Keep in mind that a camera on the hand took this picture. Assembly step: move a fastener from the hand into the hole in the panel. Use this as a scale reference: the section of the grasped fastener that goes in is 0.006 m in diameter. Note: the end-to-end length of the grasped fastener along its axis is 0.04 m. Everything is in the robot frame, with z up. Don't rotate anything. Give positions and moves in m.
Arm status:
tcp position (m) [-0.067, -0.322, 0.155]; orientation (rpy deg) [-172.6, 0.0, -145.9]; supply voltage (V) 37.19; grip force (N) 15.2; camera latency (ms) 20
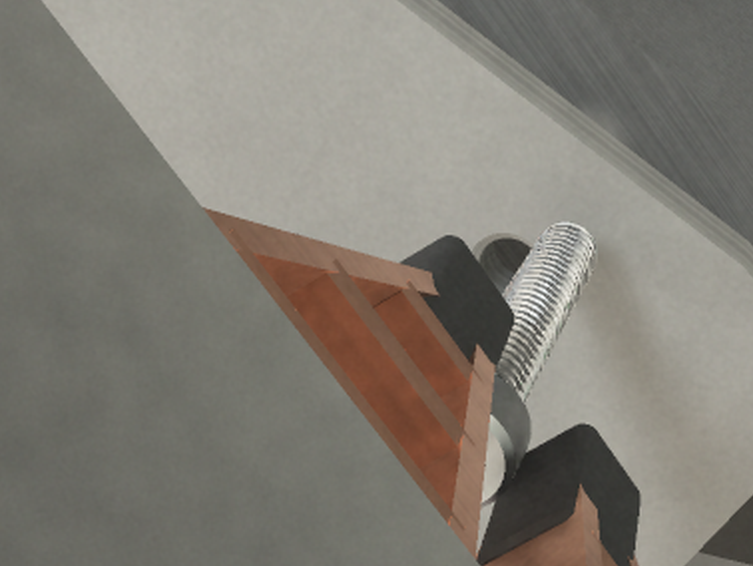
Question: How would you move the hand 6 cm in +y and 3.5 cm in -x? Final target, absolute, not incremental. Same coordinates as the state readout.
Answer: [-0.102, -0.262, 0.155]
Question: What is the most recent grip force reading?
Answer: 15.2 N
